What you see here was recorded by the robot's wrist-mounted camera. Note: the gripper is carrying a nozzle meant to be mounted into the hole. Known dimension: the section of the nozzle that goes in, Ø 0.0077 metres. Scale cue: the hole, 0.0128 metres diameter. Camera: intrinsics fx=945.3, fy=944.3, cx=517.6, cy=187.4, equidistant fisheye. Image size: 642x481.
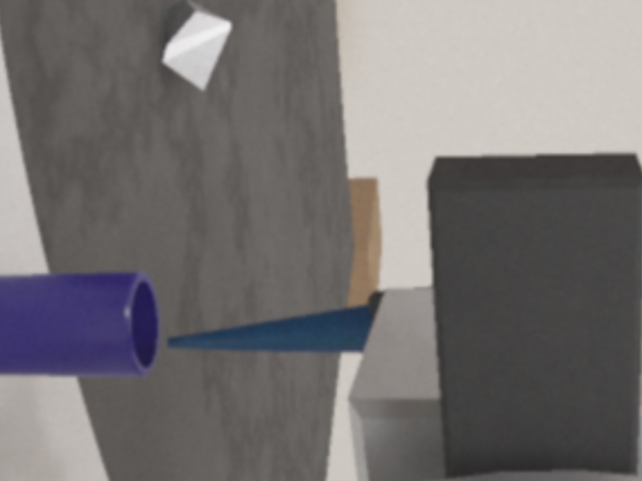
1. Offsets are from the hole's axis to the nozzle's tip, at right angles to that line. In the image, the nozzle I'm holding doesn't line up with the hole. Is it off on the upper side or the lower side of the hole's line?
lower

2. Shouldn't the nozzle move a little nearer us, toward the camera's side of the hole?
Yes

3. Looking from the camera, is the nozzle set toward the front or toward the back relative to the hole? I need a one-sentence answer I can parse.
It is set toward the back.

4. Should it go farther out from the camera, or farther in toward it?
Farther in toward the camera, 4.1 mm.

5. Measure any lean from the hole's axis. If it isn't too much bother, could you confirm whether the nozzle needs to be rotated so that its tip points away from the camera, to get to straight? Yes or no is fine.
Yes

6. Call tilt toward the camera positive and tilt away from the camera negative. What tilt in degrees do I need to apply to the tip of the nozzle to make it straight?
-8°

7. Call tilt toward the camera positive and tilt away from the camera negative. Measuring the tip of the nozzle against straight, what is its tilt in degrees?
+8°

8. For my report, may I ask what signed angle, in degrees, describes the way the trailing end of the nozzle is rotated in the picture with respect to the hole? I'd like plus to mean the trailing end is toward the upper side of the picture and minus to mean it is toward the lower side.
+3°

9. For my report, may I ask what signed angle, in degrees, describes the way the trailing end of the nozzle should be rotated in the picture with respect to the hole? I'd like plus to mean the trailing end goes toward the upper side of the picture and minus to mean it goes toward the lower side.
-3°

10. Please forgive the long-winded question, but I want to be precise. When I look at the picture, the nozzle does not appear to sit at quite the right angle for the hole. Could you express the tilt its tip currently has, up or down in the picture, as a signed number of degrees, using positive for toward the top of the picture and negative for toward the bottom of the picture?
-3°
